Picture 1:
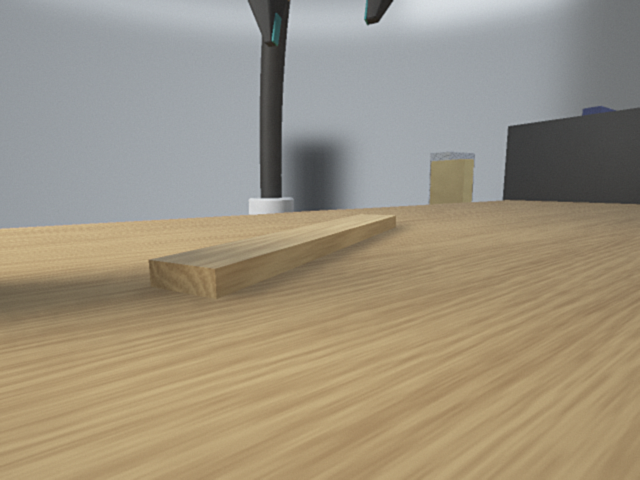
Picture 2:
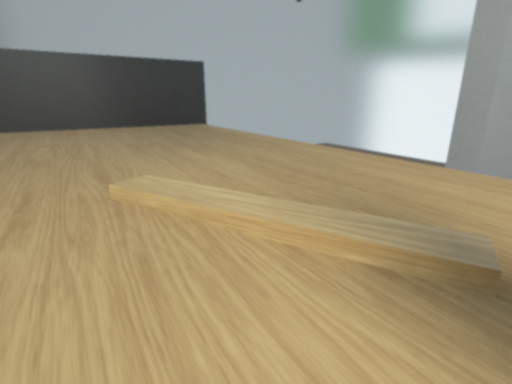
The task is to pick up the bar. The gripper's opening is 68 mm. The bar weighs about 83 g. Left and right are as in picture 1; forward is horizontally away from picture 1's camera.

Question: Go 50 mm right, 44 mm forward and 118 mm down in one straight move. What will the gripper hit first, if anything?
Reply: Nothing
